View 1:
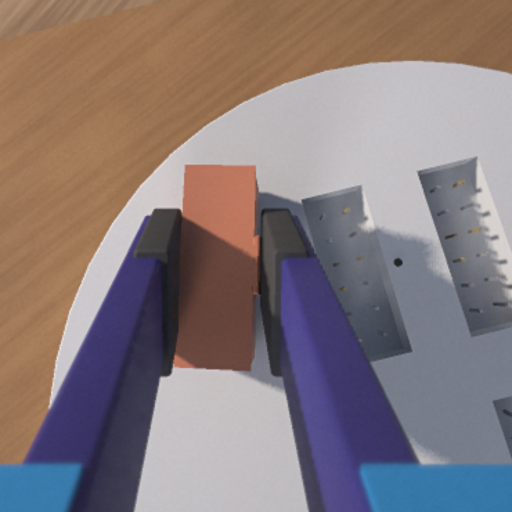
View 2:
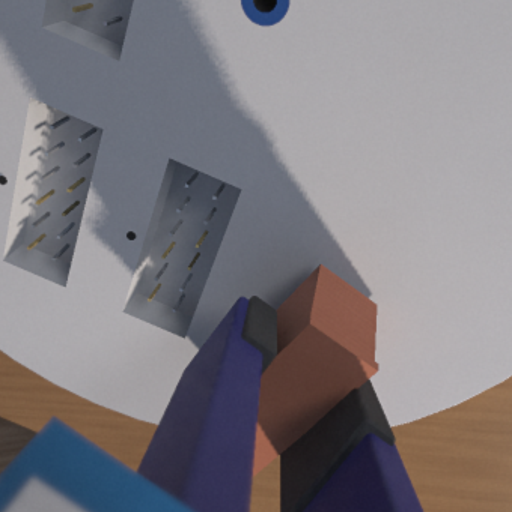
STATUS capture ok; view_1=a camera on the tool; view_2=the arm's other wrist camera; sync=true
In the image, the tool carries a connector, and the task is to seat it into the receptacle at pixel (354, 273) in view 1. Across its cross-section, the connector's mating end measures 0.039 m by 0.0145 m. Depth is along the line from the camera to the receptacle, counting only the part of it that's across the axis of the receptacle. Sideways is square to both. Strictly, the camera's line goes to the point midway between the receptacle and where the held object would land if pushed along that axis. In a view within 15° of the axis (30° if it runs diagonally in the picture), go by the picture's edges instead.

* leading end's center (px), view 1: (226, 269)
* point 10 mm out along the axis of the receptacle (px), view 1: (362, 271)
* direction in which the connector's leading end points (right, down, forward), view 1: [0.10, 0.25, 0.96]
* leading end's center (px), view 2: (291, 340)
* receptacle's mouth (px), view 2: (177, 255)
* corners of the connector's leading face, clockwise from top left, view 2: (320, 263), (377, 303), (266, 406), (215, 373)
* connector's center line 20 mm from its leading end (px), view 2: (276, 405)
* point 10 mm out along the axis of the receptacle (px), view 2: (161, 278)
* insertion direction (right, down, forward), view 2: [0.19, -0.47, 0.86]
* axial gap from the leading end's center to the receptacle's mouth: 1 mm
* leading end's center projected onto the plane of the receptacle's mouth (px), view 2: (292, 338)
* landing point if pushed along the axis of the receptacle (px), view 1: (226, 269)

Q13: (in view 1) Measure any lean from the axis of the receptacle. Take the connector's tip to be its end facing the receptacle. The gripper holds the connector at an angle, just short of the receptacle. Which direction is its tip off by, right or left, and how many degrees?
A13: Right, 2.8 degrees

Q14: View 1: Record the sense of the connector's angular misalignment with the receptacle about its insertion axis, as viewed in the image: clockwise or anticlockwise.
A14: clockwise

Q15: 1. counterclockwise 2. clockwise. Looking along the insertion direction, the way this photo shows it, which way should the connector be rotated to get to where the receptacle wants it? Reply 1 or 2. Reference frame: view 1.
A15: 1

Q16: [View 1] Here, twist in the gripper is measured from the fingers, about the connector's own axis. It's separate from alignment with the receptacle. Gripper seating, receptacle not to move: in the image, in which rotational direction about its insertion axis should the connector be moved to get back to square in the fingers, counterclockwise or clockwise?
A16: Counterclockwise

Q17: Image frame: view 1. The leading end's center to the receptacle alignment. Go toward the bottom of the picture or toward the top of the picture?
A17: down

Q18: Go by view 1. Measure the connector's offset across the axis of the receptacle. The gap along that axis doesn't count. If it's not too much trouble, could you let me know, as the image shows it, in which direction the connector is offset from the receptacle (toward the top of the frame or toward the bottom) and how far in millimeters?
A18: Toward the top of the frame, 1 mm

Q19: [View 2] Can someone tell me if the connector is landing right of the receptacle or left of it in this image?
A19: It's landing right of it.
